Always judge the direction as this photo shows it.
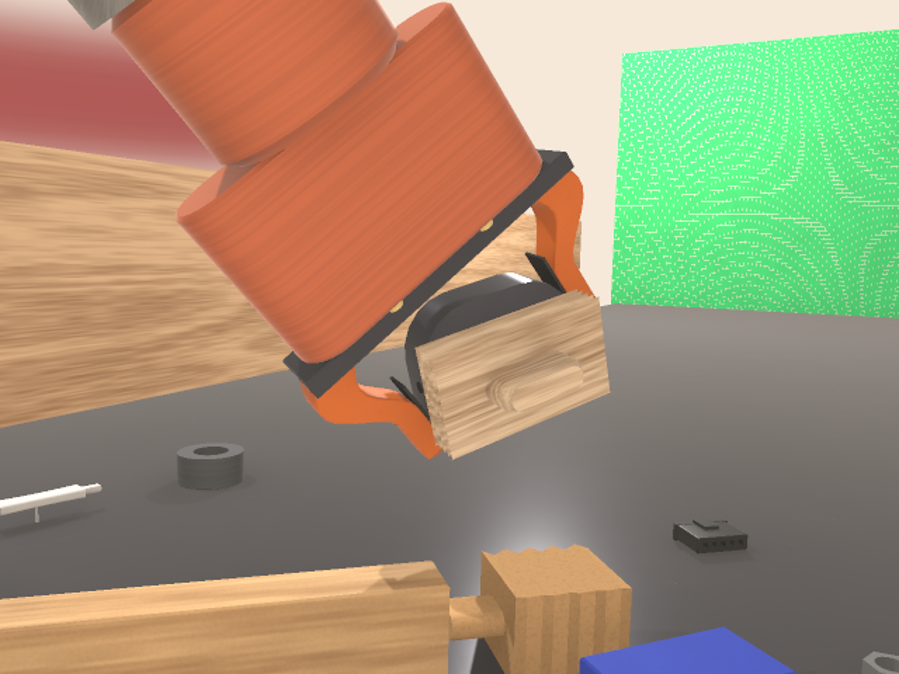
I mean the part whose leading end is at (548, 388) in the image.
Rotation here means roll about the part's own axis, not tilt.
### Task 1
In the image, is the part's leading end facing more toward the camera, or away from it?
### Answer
Toward
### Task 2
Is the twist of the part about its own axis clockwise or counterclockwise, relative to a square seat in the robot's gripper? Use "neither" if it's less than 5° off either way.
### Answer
Clockwise
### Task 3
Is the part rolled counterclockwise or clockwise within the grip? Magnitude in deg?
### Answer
Clockwise, 25°
